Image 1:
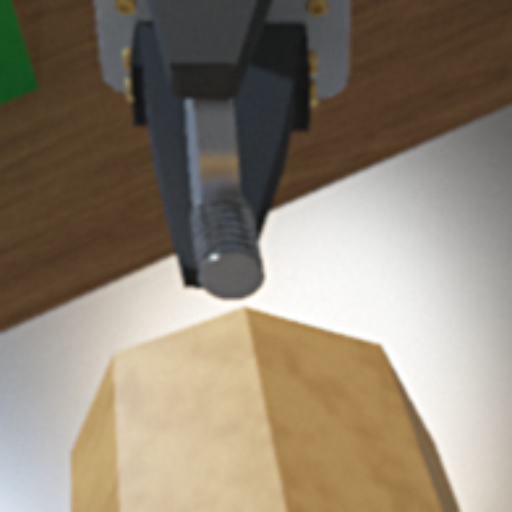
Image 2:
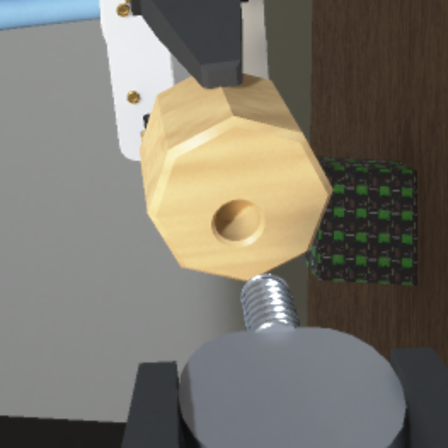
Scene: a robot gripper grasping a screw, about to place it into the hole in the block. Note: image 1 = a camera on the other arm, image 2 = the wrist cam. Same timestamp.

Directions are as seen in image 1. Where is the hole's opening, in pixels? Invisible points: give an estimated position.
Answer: (285, 427)

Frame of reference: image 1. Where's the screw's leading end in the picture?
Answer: (232, 279)

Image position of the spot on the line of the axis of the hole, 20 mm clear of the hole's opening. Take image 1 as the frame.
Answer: (259, 307)

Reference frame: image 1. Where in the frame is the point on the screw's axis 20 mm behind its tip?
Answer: (215, 183)

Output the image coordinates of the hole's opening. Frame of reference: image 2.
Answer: (238, 223)

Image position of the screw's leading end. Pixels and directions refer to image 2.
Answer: (265, 293)

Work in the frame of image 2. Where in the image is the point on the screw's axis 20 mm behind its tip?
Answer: (284, 381)

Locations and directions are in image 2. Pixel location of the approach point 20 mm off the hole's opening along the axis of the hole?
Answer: (258, 284)

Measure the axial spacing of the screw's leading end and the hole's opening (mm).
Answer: 26

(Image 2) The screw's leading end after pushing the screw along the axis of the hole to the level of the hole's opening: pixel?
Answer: (238, 212)

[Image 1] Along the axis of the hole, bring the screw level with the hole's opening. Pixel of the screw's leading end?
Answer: (262, 429)

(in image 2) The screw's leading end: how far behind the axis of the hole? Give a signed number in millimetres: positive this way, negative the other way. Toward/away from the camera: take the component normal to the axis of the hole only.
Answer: -3

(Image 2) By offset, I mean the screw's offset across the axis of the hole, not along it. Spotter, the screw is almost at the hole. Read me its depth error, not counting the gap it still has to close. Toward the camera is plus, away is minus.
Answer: +3 mm

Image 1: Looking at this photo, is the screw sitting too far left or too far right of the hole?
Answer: It's sitting too far left.

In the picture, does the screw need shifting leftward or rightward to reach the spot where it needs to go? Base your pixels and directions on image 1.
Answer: It needs shifting rightward.

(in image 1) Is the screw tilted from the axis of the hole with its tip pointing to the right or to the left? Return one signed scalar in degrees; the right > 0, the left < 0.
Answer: -1
